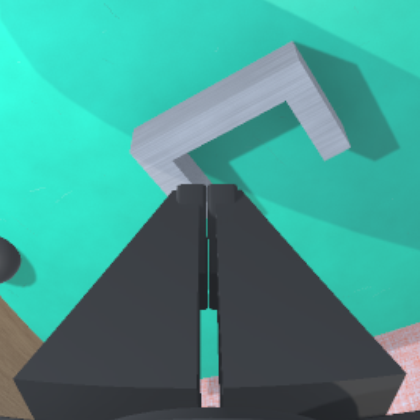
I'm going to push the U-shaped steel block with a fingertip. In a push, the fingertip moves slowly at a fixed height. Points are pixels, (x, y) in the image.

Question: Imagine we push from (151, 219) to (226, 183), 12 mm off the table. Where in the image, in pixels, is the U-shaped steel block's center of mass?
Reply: (232, 128)

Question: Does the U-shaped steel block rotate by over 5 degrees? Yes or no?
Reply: Yes
